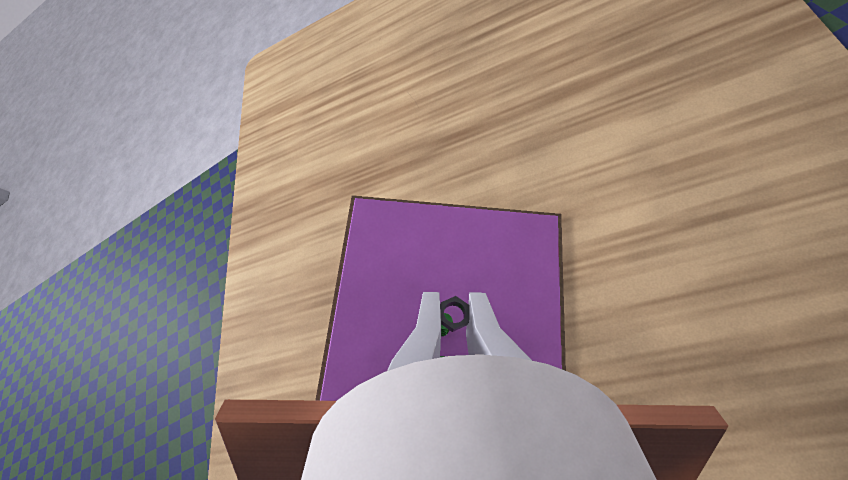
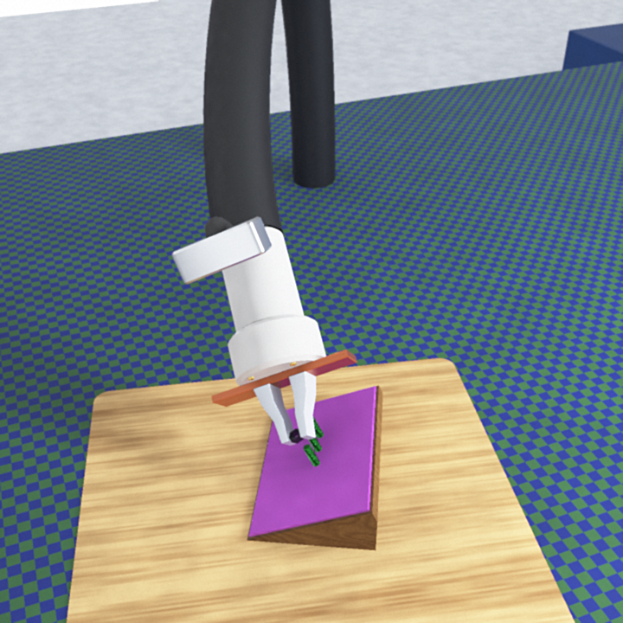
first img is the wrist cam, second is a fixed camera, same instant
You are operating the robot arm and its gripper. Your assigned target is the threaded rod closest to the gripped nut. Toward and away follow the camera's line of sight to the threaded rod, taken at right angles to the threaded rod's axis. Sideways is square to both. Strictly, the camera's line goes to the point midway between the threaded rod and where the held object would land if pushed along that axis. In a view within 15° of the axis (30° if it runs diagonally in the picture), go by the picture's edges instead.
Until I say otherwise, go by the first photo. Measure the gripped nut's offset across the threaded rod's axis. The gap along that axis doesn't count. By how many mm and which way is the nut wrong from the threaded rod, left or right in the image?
2.2 mm right
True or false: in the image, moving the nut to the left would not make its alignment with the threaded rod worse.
True
